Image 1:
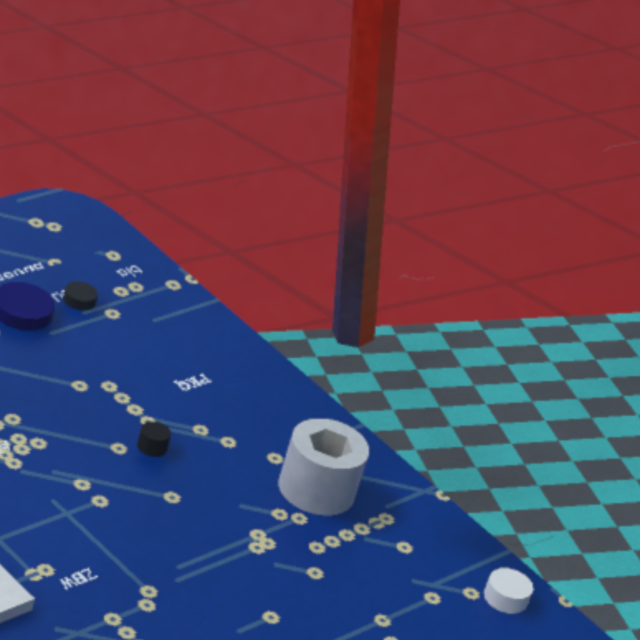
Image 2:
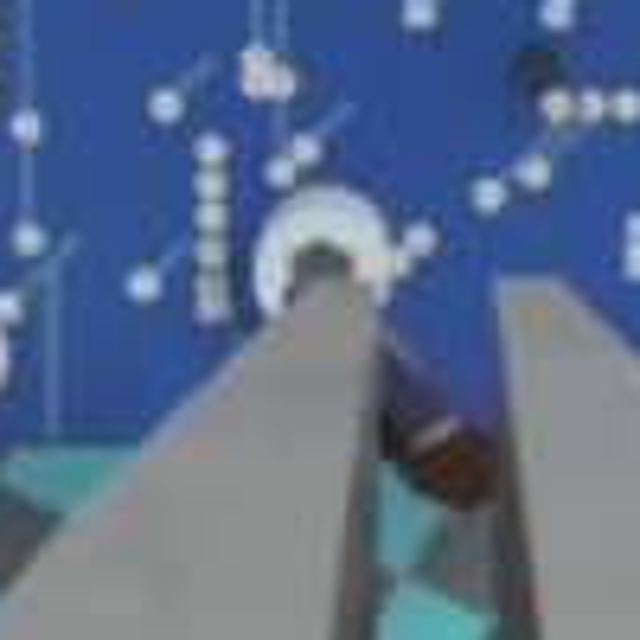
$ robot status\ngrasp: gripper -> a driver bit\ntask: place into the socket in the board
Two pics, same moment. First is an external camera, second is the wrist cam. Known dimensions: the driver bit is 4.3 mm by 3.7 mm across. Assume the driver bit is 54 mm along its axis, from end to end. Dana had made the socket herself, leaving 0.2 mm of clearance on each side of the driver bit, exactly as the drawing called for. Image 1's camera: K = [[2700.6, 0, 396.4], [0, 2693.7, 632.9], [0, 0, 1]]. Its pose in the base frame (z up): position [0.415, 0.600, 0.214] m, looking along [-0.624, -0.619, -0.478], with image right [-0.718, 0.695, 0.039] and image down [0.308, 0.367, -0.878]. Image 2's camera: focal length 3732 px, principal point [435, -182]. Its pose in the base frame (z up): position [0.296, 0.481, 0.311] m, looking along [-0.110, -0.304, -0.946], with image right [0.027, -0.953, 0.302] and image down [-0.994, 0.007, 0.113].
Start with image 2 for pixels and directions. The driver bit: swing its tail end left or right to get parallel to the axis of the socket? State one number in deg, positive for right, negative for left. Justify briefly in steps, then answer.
Tip at [314, 307]
50 mm back along its center line: [443, 452]
If it were straight, that would be at [276, 598]
The difference has a component of 166.8 px right
At about 23.48 px/mm, that's 166.8 / 23.48 = 7.1 mm
Its tail end leans asin(7.1 / 50) = 8° that way, so its tip points left
Answer: -8
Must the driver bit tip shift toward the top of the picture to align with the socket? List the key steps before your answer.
Tip at [314, 307], socket at [321, 274]
Gap along the axis ≈ 13.8 mm
Pushed straight in, it lands at [321, 249]
Its miss has a component of 24.8 px toward the top of the picture
Scale that way ≈ 16.43 px/mm
Offset = 24.8 / 16.43 = 1.5 mm
Answer: No
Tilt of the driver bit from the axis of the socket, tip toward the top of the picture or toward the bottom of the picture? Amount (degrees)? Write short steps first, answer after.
Tip at [314, 307]
50 mm back along its center line: [443, 452]
If it were straight, that would be at [276, 598]
The difference has a component of 139.3 px toward the top of the picture
At about 22.79 px/mm, that's 139.3 / 22.79 = 6.1 mm
Its tail end leans asin(6.1 / 50) = 7° that way, so its tip points toward the bottom of the picture
Answer: Down, 7°
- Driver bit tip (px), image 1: [353, 337]
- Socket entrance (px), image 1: [330, 443]
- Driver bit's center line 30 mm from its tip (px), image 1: [372, 59]
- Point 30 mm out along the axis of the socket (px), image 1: [407, 195]
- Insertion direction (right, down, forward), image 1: [-0.25, 0.73, 0.64]
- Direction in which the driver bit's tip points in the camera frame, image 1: [-0.07, 0.76, 0.64]
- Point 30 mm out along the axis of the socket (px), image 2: [303, 413]
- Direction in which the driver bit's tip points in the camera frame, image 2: [-0.14, 0.01, 0.99]
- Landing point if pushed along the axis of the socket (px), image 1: [319, 447]
